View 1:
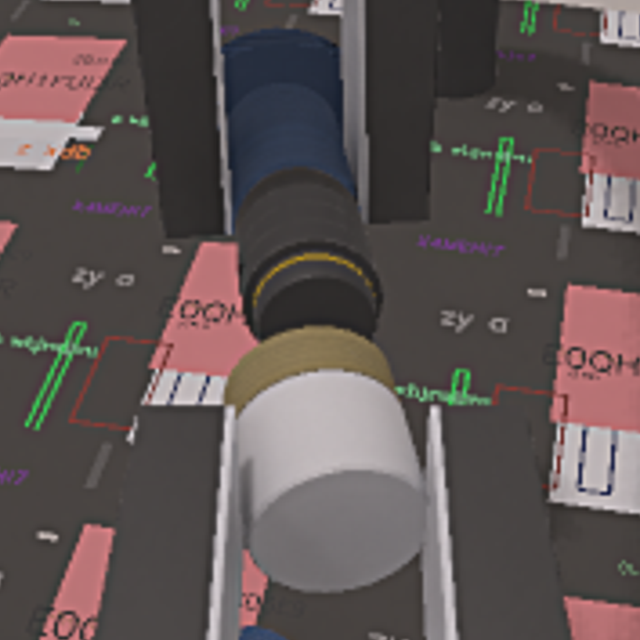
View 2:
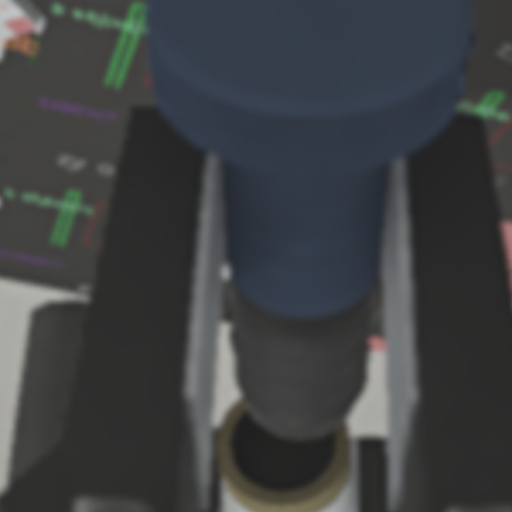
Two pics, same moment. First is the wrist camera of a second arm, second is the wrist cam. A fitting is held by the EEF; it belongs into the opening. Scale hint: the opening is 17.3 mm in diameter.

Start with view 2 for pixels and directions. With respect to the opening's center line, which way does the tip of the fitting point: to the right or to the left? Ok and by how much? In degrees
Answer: left, 5°

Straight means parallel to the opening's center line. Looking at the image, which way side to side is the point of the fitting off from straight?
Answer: Left

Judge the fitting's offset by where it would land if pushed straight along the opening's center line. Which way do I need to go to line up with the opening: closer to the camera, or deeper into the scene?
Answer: Closer to the camera.

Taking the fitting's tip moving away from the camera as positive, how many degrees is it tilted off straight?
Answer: -8°

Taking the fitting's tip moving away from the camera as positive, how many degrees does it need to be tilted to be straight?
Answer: 8°
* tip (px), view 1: [317, 327]
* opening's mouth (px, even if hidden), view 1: [307, 393]
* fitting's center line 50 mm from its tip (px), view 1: [288, 173]
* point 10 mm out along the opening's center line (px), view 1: [295, 342]
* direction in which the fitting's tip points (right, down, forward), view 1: [0.11, 0.61, -0.78]
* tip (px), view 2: [300, 394]
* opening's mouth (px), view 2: [283, 442]
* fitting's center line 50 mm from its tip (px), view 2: [305, 162]
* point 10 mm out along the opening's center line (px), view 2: [278, 417]
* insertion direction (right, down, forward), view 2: [0.05, 0.58, 0.81]
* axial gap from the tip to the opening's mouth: 1.45 cm
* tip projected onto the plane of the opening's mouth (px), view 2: [305, 432]
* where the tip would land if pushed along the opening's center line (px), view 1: [336, 399]
